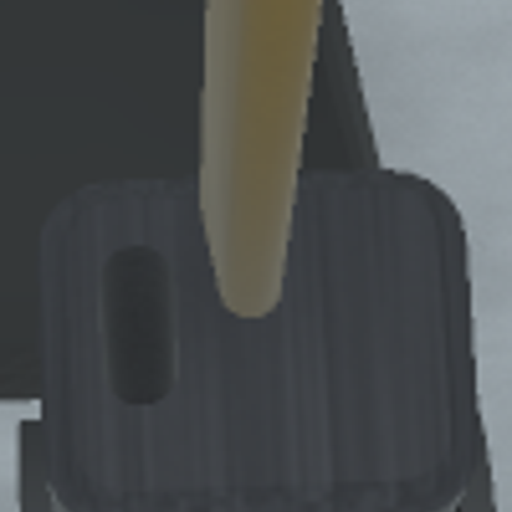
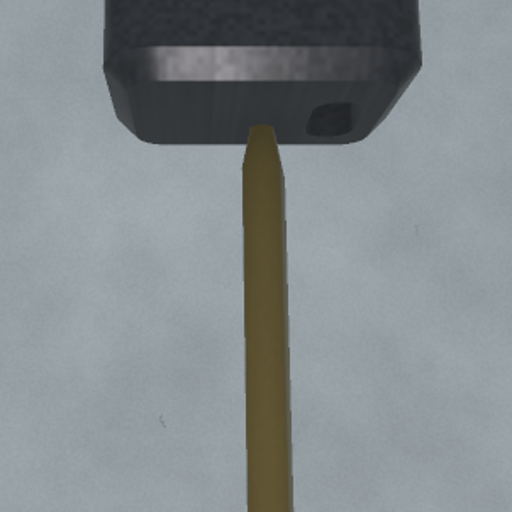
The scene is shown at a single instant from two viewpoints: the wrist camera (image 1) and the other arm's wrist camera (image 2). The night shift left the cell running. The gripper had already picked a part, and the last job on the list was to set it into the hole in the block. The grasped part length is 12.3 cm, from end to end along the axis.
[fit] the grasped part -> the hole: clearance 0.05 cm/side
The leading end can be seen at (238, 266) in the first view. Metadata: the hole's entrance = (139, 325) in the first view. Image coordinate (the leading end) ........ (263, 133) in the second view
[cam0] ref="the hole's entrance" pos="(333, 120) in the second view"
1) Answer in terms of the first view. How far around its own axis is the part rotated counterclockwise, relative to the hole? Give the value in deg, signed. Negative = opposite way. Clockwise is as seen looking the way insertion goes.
10
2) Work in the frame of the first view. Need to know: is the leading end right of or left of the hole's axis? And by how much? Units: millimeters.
Right, 6 mm
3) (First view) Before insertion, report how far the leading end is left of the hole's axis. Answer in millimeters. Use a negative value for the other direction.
-6
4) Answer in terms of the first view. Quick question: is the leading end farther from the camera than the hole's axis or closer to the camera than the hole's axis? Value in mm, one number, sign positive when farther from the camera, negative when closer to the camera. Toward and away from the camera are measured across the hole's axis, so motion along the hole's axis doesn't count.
4
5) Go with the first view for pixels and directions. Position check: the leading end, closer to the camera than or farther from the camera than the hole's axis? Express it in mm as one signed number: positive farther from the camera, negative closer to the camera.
4
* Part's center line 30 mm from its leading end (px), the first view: (254, 79)
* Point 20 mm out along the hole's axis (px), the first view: (134, 218)
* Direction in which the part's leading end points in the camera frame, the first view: [0.02, 0.19, 0.98]
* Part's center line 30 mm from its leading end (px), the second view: (270, 457)
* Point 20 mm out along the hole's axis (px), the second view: (341, 339)
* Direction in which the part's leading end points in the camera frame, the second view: [-0.01, -0.98, 0.21]
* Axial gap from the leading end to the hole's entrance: 0 mm
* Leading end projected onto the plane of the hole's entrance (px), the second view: (263, 131)
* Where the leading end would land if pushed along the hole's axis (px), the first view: (238, 267)
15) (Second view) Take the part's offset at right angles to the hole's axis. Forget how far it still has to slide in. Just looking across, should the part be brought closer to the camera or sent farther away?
closer
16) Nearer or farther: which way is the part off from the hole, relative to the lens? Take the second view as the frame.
Farther
